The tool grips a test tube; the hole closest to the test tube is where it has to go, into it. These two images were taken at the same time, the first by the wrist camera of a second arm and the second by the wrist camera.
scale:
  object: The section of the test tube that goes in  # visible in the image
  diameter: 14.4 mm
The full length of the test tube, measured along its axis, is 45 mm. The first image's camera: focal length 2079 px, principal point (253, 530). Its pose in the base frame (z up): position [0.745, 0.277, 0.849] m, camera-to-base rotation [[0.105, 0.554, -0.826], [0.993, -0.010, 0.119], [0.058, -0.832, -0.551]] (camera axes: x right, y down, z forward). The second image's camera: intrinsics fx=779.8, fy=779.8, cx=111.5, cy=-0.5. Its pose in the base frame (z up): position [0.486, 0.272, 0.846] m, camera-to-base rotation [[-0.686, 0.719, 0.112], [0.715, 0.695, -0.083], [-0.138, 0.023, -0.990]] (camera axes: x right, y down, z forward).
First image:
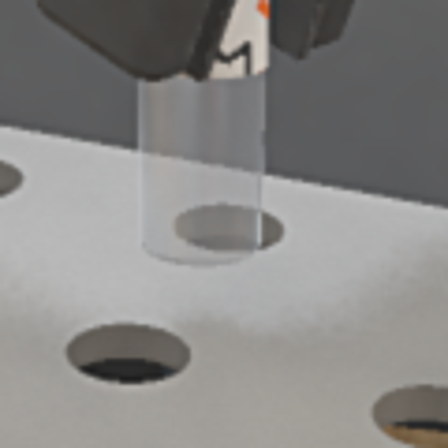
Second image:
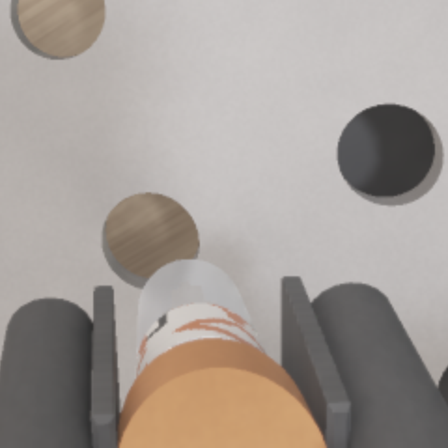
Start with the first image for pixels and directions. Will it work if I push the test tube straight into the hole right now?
Not yet. Tilt the test tube's back end 9° towards the camera, pivoting on its leading end. Shift the test tube 8.1 mm left and 1.9 mm towards the camera. Then push it straight in.
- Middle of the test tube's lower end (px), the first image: (200, 249)
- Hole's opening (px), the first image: (128, 353)
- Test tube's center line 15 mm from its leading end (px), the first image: (202, 124)
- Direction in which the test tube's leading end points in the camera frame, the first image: [-0.03, 0.91, 0.42]
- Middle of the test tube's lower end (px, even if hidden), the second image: (190, 311)
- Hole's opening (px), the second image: (150, 241)
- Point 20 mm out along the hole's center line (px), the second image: (136, 292)
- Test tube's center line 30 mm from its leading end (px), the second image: (208, 402)
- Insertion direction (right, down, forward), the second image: [0.14, -0.02, 0.99]
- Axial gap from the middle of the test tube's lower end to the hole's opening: 13.3 mm
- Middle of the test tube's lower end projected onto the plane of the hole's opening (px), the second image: (193, 274)
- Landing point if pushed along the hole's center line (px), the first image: (195, 348)
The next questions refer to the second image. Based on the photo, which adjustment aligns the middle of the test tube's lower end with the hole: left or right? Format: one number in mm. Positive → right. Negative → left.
-7.5
